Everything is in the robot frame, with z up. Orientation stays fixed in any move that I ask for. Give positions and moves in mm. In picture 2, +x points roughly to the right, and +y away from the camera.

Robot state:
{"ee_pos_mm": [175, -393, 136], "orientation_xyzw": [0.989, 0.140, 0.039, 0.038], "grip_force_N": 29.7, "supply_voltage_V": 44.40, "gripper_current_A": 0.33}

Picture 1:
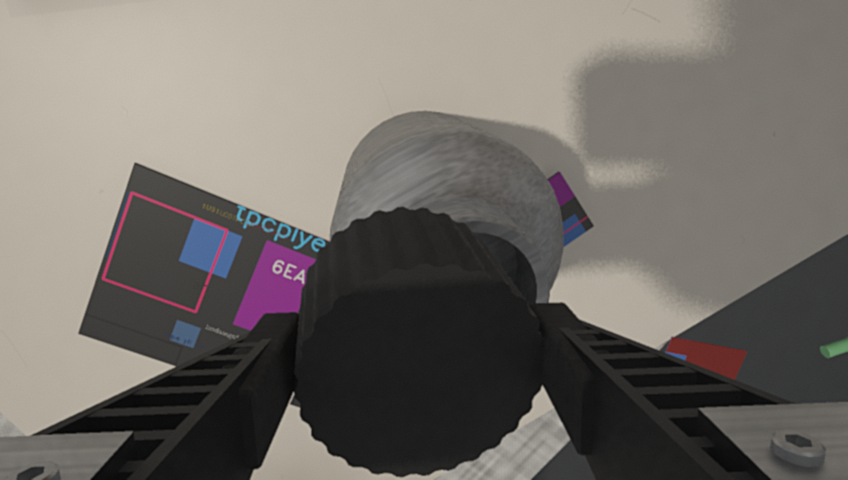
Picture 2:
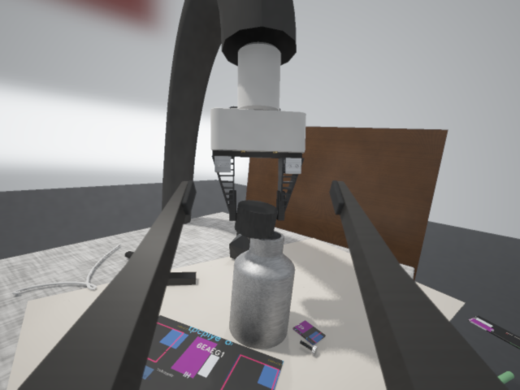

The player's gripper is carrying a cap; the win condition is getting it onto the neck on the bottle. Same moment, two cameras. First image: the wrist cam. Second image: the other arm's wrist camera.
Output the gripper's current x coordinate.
175

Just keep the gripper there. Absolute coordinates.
[175, -393, 136]
